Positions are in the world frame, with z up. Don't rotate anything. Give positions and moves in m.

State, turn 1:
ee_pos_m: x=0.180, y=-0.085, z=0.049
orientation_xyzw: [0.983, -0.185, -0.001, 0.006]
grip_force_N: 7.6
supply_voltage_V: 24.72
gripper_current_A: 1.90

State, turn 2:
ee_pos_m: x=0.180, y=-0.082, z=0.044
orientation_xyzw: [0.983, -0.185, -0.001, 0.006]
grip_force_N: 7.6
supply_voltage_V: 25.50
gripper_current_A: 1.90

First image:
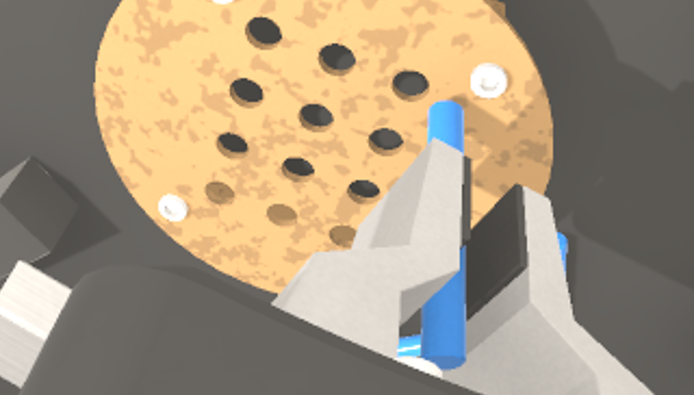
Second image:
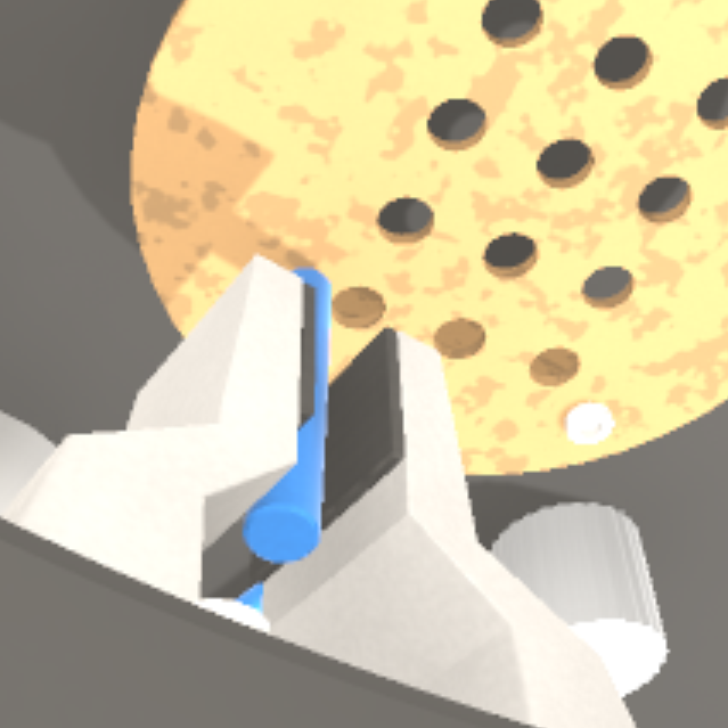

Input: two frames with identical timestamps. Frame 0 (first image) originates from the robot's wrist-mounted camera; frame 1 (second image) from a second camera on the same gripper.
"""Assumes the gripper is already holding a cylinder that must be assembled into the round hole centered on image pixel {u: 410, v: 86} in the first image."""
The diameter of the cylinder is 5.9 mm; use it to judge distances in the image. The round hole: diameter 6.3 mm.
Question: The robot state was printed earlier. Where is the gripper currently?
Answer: x=0.180, y=-0.082, z=0.044
